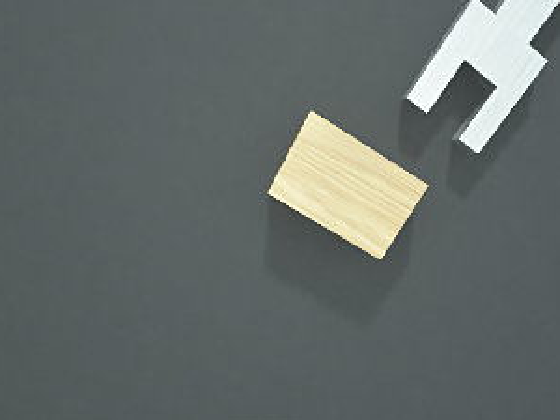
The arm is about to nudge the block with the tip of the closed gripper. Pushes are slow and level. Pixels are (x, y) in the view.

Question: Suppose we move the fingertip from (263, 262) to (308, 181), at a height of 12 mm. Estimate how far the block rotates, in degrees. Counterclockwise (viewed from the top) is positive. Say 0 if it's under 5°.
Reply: -37
